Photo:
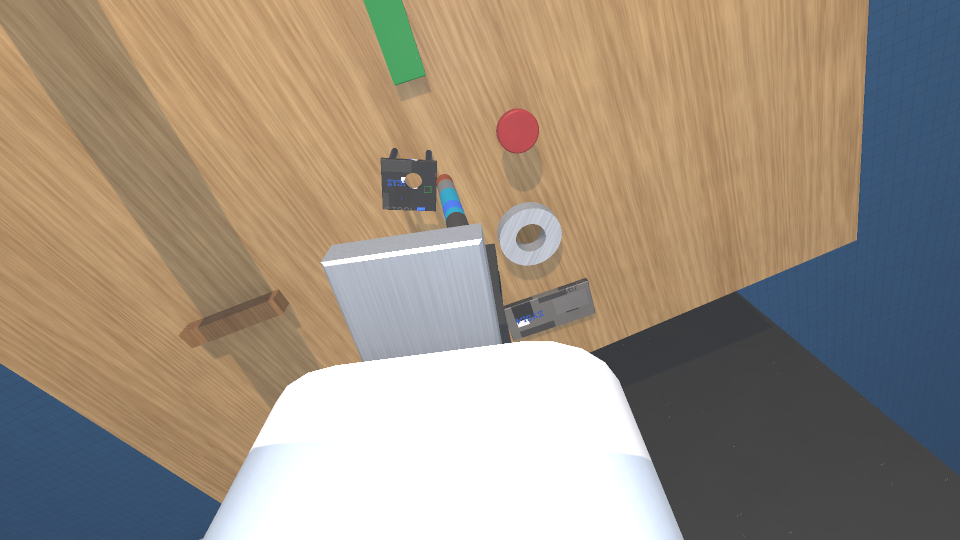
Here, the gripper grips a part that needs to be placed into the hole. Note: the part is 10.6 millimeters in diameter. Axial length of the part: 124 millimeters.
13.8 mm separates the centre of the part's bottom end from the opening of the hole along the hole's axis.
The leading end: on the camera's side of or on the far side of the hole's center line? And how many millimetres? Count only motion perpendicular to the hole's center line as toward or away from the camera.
Camera's side, 5 mm
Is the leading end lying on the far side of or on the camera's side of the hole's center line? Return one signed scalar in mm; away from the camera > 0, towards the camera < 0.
-5
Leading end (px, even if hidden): (444, 181)
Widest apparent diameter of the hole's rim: 18 px
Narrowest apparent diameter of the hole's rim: 16 px
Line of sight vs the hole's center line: 18°
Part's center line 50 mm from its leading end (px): (452, 209)
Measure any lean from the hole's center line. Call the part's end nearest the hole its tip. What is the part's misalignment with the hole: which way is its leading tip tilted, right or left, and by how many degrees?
Left, 3 degrees
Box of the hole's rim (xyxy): [404, 173, 422, 189]
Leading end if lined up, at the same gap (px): (412, 188)
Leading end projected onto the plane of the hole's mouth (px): (443, 175)
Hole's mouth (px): (413, 181)
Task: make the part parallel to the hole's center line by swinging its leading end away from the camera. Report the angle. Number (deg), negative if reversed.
-1
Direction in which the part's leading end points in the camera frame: [-0.17, -0.48, 0.86]
